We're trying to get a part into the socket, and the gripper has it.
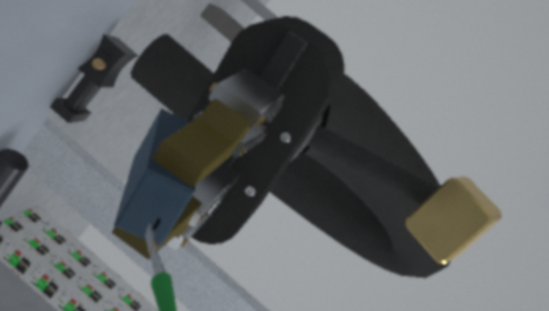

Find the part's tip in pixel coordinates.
(148, 229)

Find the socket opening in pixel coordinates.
(156, 224)

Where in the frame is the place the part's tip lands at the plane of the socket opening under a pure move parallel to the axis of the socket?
(150, 218)

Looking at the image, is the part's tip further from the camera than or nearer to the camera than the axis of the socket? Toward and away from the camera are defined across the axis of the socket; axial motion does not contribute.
Nearer

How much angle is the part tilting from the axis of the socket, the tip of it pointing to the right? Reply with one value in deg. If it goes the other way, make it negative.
-16

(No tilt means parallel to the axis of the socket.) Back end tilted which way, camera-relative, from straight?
Away from the camera.

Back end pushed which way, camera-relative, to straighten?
Toward the camera.

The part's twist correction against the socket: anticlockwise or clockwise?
The twist correction is clockwise.

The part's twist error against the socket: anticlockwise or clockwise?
The twist error is anticlockwise.
